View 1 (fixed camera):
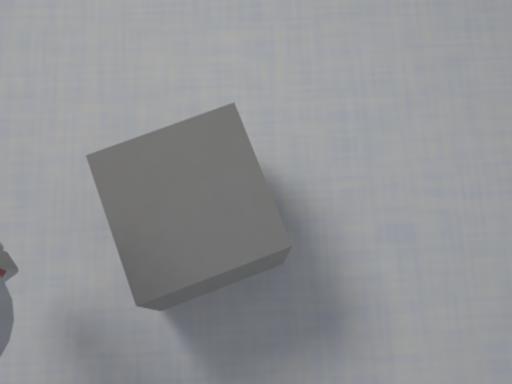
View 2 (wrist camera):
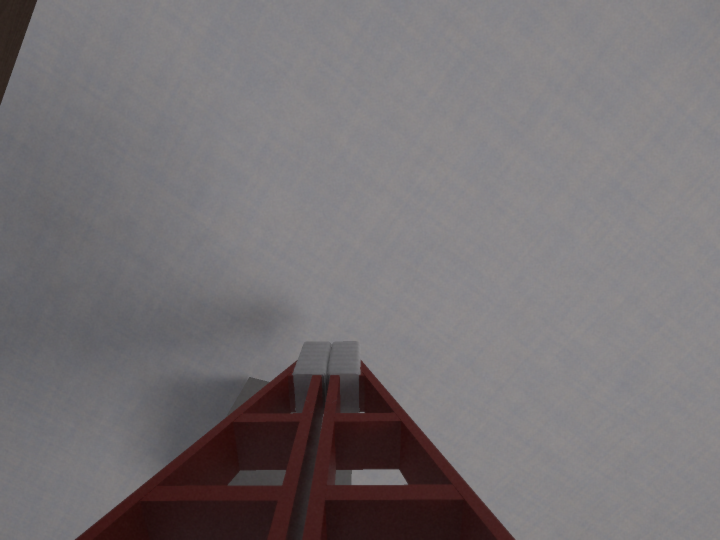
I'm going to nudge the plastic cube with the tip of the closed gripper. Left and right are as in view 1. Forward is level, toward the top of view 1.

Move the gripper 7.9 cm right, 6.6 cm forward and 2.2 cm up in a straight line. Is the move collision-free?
No
